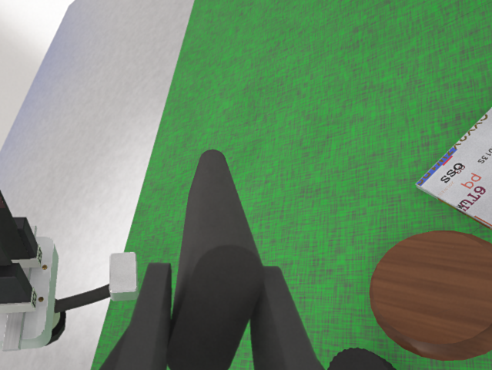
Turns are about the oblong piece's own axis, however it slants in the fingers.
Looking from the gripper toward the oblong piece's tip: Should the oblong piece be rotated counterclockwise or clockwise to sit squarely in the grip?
Counterclockwise

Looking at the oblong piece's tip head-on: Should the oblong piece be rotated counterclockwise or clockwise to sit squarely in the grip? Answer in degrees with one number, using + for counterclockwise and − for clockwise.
-15.7

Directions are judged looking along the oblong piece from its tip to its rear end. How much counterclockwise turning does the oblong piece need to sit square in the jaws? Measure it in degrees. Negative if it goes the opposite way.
-15.7
